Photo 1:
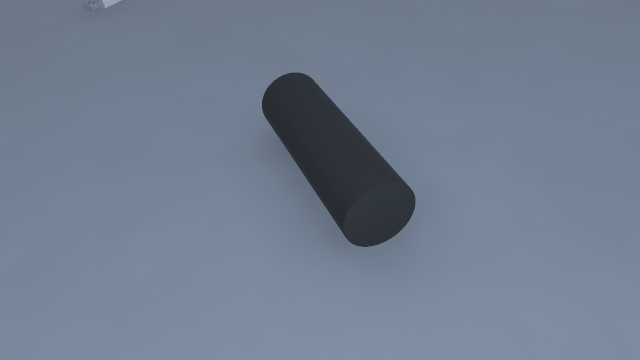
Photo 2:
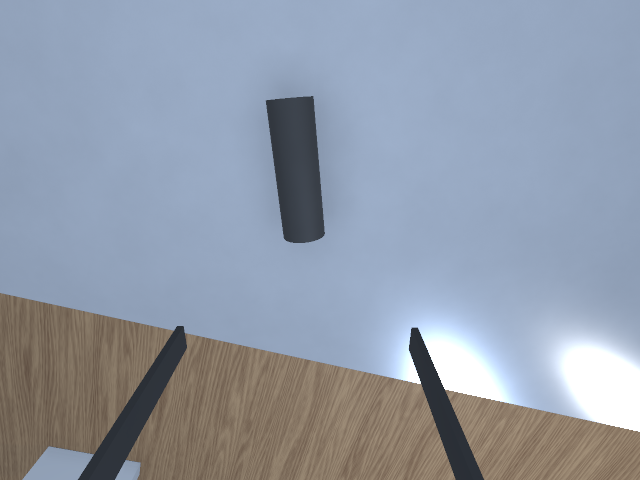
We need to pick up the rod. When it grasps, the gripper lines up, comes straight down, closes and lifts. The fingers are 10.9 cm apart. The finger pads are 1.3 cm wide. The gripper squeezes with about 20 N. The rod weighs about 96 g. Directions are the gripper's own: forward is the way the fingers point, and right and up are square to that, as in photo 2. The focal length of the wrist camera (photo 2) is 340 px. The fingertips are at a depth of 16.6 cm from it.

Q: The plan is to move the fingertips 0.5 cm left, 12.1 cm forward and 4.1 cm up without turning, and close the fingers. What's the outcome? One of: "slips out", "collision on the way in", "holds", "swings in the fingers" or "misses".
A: slips out

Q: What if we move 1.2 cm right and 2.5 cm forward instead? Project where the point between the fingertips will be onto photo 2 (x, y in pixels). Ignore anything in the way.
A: [322, 308]

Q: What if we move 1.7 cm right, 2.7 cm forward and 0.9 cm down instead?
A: [331, 320]

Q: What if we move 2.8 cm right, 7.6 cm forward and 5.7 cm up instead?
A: [348, 186]

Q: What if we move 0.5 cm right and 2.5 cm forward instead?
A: [309, 308]
